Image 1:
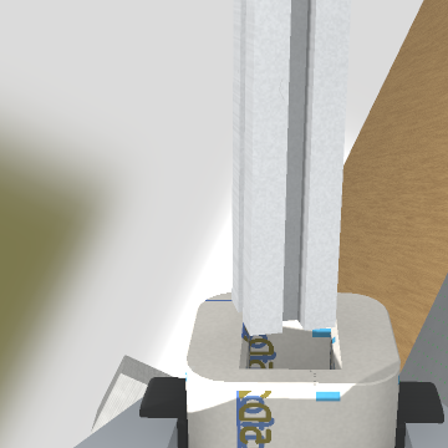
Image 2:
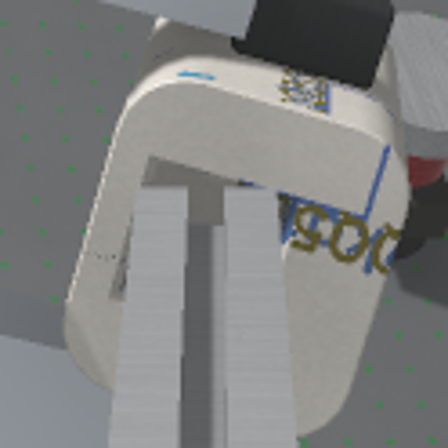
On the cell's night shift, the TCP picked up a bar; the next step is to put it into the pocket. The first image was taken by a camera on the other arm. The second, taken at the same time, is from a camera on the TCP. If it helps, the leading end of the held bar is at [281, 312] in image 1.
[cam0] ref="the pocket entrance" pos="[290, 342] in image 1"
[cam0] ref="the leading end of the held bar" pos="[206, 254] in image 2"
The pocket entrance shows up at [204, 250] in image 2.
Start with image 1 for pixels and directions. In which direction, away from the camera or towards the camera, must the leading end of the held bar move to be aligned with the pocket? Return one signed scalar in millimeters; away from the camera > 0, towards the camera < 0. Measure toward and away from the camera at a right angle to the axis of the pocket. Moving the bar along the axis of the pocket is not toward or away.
0

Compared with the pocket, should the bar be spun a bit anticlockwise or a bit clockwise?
clockwise

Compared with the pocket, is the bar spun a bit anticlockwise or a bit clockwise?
anticlockwise

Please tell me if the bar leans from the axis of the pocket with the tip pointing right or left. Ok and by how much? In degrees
1° left

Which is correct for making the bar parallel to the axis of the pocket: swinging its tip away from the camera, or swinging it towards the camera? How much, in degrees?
3° away

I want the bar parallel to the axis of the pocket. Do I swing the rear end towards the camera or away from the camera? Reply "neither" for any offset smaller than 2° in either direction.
Towards

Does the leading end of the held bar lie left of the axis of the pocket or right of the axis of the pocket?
Left

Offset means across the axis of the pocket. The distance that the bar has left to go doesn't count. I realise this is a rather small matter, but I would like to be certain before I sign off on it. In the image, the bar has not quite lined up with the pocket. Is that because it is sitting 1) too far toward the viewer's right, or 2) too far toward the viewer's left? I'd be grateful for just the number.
2
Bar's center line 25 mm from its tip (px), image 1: [285, 177]
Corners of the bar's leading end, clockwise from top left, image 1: [231, 299], [309, 292], [335, 327], [250, 335]
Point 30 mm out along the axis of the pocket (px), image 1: [292, 185]
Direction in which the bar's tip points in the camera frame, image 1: [-0.03, 0.96, 0.29]
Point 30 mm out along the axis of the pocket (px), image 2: [186, 346]
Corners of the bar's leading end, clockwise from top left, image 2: [136, 187], [276, 187], [274, 320], [137, 319]
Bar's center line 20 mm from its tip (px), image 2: [205, 323]
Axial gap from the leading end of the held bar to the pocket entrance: 6 mm
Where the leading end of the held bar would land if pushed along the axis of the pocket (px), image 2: [209, 237]
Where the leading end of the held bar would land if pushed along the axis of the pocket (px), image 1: [281, 342]
